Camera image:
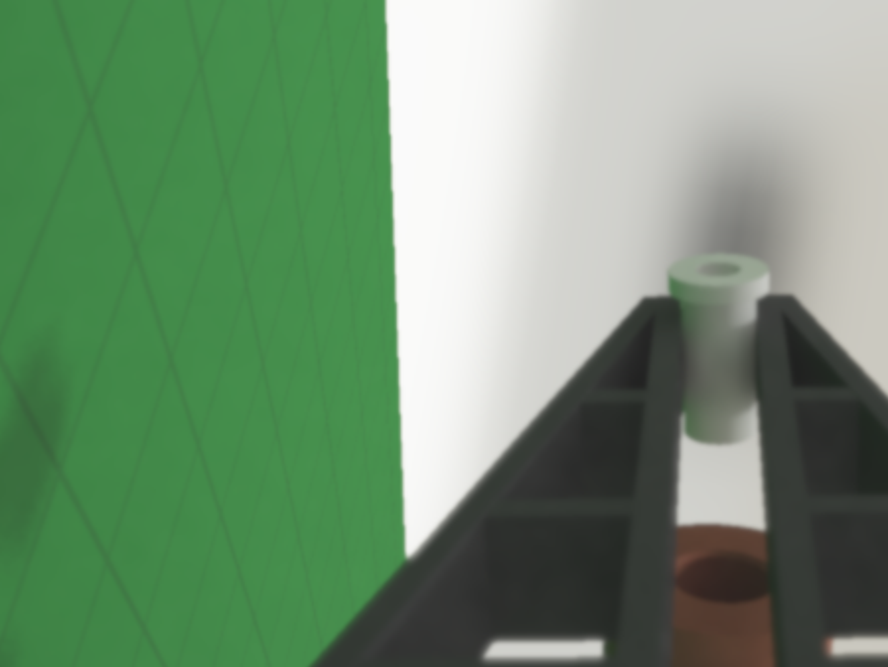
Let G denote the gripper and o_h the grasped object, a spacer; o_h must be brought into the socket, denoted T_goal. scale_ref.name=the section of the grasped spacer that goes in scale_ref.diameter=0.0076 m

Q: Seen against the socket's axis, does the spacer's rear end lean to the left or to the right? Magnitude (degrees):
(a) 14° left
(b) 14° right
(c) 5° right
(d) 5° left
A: d
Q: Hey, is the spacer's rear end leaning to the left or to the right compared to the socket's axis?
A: left
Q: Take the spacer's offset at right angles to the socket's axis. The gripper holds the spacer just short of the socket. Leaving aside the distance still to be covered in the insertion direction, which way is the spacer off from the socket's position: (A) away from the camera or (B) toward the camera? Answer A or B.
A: A
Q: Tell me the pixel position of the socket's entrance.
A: (723, 575)
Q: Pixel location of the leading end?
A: (719, 430)
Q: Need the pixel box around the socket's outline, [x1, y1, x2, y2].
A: [673, 551, 773, 600]
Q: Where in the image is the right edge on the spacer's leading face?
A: (756, 430)
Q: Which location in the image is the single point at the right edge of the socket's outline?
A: (773, 580)
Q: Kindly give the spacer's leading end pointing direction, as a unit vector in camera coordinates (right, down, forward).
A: [0.01, 0.95, 0.32]
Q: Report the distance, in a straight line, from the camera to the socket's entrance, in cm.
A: 15.2 cm
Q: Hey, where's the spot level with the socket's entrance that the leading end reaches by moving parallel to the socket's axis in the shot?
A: (712, 520)
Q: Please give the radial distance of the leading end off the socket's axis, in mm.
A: 12.2 mm
